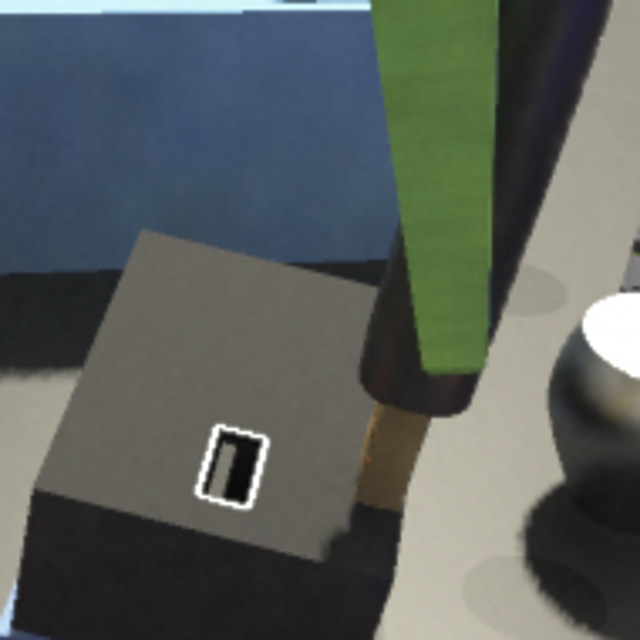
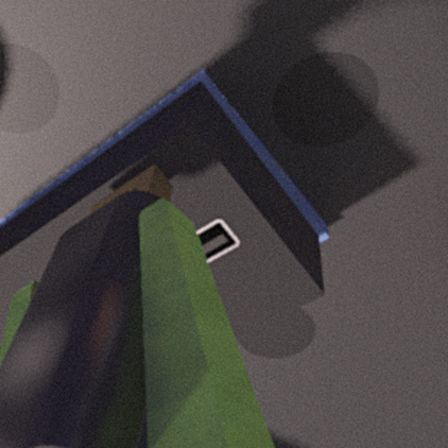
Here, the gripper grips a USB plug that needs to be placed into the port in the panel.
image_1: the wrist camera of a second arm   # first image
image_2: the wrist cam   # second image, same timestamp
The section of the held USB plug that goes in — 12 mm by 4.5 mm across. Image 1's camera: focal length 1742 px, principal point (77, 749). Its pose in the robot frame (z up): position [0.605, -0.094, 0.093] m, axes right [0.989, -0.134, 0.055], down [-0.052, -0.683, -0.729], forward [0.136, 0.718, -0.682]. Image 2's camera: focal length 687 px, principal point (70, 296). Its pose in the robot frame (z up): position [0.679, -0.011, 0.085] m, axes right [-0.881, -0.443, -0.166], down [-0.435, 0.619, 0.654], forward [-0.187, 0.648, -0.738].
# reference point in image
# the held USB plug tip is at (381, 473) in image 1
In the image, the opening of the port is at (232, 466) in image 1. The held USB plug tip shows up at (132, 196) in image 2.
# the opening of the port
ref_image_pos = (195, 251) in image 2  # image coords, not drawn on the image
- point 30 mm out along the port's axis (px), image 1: (306, 180)
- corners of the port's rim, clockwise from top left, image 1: (219, 427), (264, 439), (247, 507), (199, 495)
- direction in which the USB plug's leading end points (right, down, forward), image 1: [-0.15, 0.71, 0.69]
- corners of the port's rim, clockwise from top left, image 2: (155, 258), (219, 220), (237, 243), (173, 278)
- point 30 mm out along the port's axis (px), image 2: (173, 383)
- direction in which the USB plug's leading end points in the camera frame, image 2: [0.23, -0.59, 0.77]
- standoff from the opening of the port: 3 mm
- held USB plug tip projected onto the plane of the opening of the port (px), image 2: (135, 187)
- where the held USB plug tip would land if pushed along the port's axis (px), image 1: (373, 497)
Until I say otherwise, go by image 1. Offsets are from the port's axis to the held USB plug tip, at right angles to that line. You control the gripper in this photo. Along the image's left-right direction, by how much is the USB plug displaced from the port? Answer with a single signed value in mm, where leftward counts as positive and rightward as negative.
-14 mm
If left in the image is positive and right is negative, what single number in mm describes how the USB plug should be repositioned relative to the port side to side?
+14 mm
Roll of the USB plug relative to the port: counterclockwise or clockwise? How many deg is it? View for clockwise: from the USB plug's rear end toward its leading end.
0°
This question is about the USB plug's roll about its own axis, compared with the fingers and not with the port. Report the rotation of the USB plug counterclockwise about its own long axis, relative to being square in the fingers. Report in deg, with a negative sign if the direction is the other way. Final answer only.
0
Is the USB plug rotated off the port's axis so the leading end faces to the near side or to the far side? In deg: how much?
0°
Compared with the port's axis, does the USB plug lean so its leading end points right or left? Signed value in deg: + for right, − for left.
0
